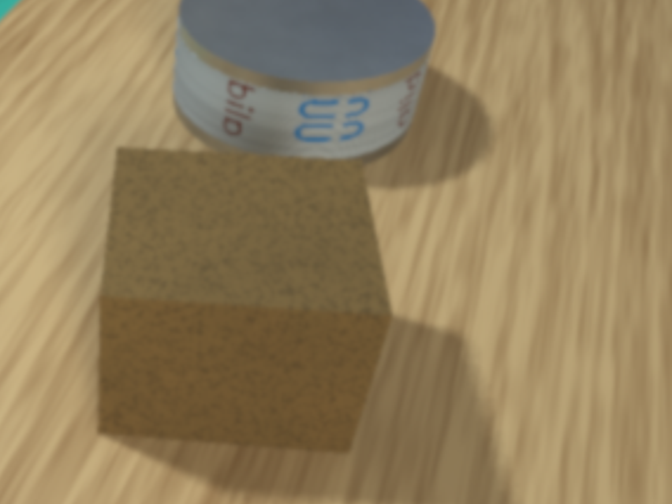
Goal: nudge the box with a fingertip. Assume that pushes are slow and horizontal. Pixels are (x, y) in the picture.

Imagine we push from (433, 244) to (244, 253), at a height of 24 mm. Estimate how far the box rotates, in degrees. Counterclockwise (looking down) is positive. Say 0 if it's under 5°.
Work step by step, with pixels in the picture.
In the picture, it goes mostly left.
The center of mass is at (230, 296).
The push's line passes above the center of mass.
Pushing left, above the center of mass, turns it counterclockwise.
Answer: 23
